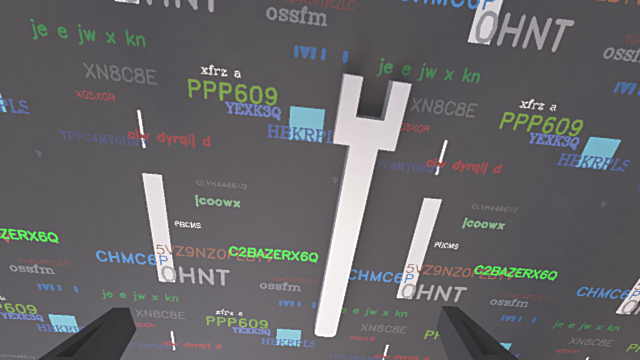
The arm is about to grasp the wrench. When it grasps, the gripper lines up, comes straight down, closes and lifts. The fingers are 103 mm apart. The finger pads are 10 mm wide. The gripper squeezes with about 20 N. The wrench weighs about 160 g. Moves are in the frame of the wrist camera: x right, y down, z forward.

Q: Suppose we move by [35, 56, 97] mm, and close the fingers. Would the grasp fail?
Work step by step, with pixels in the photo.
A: Open fingertips: [279, 332] and [431, 331]
Their height above the table: 5 mm
Way in: clear.
The fingers overlap it by 3 mm from their tips.
Width at the pads: 13 mm
Once gripped, the pads press on it head-on.
Weight: about 160 g
Center of mass: [347, 218], 87 mm horizontally from the middle of where it's gripped
The pads can hold that.
Answer: No
